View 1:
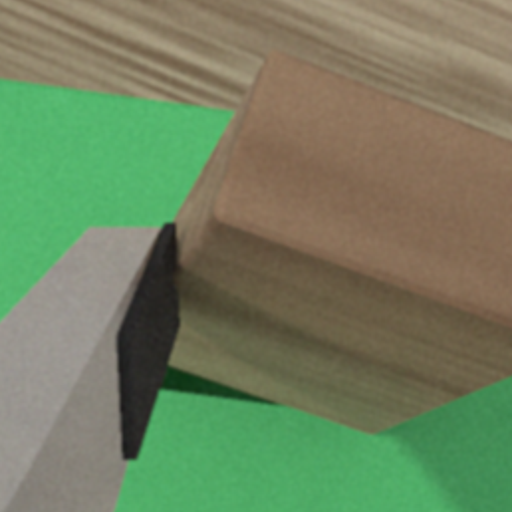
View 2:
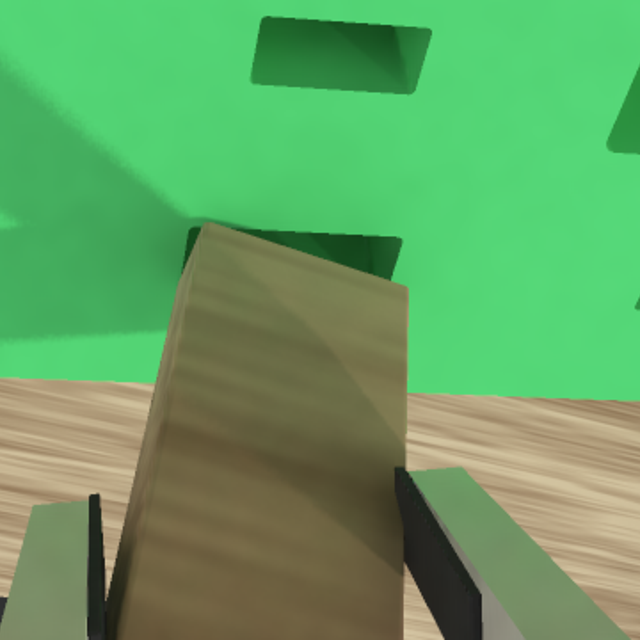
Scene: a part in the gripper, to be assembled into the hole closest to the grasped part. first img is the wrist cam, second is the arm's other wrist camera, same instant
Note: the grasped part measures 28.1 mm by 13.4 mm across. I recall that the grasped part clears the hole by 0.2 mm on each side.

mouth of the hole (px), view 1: [270, 340]
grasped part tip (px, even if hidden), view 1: [270, 334]
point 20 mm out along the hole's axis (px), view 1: [268, 299]
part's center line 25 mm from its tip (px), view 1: [321, 290]
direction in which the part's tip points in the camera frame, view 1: [-0.24, 0.20, 0.95]
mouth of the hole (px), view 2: [289, 268]
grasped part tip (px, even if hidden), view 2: [291, 285]
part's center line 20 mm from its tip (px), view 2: [277, 403]
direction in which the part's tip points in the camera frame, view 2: [0.15, -0.61, 0.78]
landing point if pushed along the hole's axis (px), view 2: [289, 268]
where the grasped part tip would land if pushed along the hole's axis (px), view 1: [270, 340]
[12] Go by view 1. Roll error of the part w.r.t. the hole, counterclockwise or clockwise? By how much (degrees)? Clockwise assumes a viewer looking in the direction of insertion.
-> 9.7 degrees clockwise
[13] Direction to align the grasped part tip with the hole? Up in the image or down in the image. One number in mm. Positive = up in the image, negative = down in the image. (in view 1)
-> 0.0
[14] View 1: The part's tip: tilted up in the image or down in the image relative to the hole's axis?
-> up
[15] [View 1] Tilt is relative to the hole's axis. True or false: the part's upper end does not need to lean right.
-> true
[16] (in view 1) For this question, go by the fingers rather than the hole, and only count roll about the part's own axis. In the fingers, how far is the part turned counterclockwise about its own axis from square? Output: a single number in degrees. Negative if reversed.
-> -17.3
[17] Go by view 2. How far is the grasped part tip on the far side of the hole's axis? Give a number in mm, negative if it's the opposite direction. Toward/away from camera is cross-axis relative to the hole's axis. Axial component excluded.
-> 0.0
